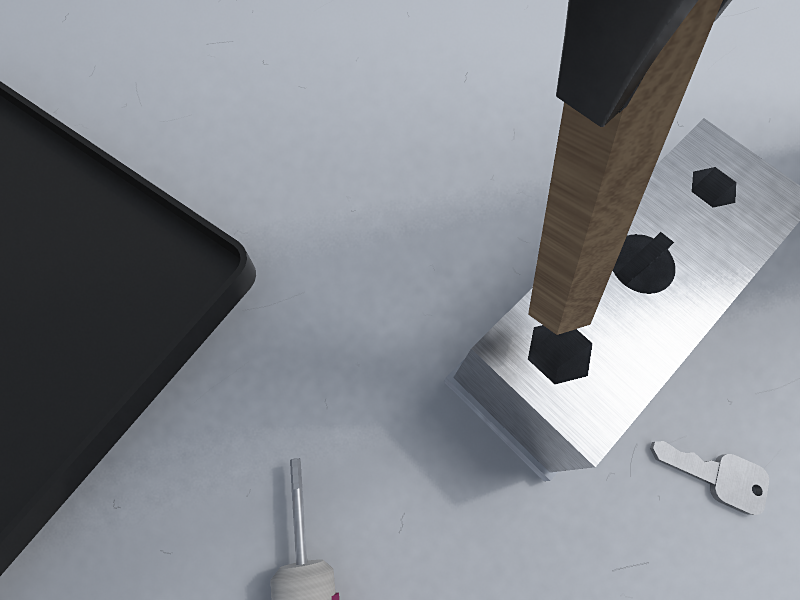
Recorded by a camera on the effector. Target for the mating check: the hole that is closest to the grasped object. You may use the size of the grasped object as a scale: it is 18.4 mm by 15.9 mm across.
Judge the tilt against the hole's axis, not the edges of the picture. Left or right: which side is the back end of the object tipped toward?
Left
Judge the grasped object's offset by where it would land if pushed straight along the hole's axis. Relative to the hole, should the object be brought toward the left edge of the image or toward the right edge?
It should be brought toward the right edge.
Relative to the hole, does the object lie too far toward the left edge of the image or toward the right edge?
It lies too far toward the left edge.
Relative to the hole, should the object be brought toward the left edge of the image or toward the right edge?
It should be brought toward the right edge.
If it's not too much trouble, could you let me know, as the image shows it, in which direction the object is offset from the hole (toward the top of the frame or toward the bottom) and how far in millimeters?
Toward the top of the frame, 6.8 mm
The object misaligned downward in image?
No
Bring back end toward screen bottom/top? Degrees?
Toward screen bottom, 9°
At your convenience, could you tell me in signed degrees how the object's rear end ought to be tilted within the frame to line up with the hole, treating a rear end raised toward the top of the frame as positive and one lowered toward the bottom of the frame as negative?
-9°
